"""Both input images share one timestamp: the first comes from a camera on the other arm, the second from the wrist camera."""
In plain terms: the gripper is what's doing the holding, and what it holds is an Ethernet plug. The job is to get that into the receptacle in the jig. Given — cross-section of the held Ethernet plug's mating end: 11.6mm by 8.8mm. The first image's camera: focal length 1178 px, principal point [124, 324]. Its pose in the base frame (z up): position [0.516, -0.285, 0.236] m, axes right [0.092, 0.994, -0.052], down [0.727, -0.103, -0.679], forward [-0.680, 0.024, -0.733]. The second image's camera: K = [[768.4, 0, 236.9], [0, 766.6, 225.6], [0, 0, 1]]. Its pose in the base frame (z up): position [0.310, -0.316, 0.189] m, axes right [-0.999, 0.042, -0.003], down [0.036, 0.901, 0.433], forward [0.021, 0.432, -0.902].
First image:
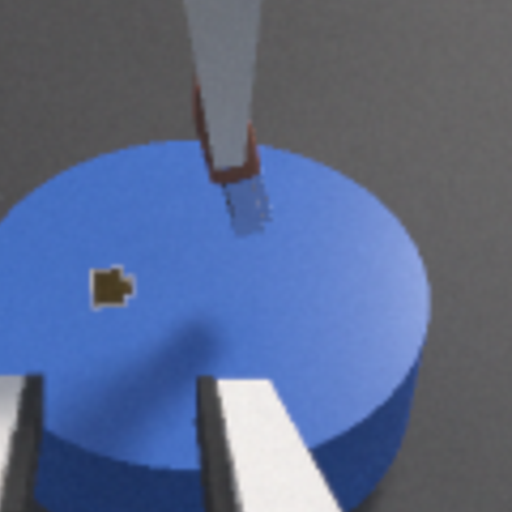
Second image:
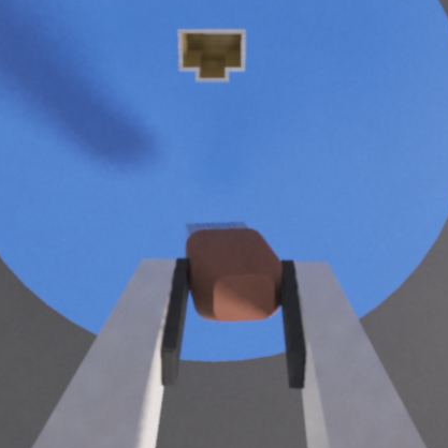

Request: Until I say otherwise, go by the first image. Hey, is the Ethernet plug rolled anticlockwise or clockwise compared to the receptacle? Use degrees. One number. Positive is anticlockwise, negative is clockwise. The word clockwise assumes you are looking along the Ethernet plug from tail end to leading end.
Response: -0.9
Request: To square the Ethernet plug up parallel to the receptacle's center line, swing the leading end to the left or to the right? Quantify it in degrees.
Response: Left, 12.6 deg
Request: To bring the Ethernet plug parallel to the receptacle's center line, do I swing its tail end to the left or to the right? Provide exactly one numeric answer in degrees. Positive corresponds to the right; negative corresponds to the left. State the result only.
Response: 12.6
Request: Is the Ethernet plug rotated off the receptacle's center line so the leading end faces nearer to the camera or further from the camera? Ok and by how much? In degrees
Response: Nearer, 8.2 deg
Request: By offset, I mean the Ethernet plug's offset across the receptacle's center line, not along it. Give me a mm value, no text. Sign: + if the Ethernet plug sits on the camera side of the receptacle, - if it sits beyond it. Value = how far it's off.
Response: -2.7
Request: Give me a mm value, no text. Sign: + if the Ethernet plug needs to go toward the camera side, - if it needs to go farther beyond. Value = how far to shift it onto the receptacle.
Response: 2.7
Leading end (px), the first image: [248, 221]
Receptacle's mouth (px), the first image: [107, 287]
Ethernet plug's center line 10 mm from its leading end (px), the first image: [239, 185]
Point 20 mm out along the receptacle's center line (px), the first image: [102, 225]
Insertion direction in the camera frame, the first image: [0.05, 0.68, 0.73]
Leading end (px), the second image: [214, 238]
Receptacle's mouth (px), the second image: [211, 50]
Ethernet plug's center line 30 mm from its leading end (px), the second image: [237, 284]
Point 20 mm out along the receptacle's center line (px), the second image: [208, 76]
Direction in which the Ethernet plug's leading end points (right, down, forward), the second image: [-0.15, -0.23, 0.96]
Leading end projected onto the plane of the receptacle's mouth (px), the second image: [217, 202]
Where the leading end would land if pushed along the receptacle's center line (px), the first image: [246, 275]
